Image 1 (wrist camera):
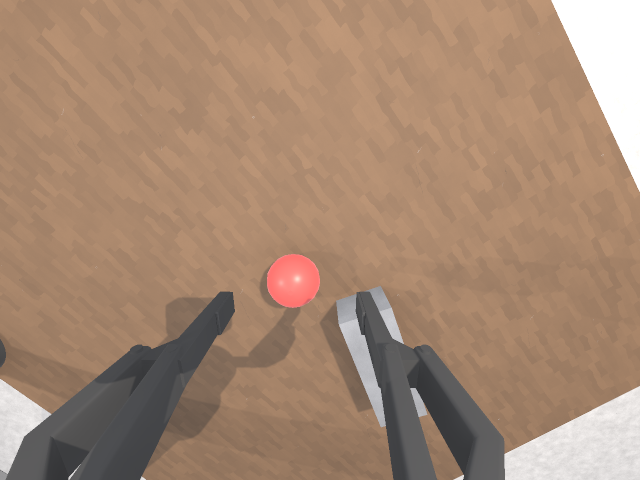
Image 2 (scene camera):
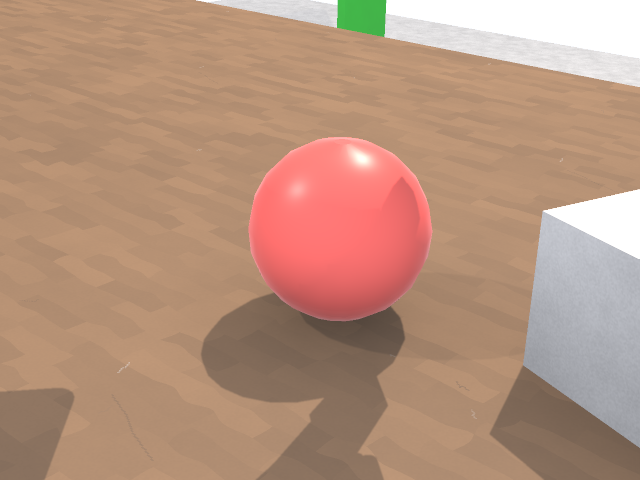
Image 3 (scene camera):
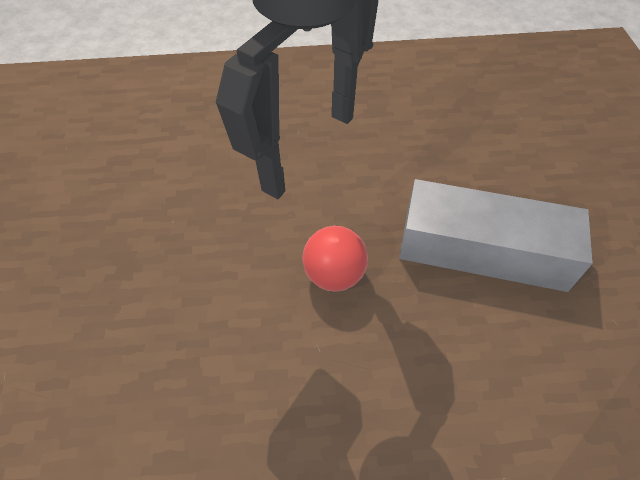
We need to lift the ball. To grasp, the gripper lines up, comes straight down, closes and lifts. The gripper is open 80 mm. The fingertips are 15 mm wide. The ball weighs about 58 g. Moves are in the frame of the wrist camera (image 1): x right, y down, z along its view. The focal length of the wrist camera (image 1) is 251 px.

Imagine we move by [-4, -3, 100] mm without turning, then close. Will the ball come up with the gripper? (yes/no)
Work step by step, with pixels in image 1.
Open fingertips: [262, 275] and [338, 275]
Their height above the table: 33 mm
Way in: clear.
The fingers overlap it by 24 mm from their tips.
Width at the pads: 55 mm
Once gripped, the pads press on it about 15° from head-on.
Weight: about 58 g
Center of mass: [293, 280], 8 mm horizontally from the middle of where it's gripped
The pads can hold that.
Answer: yes
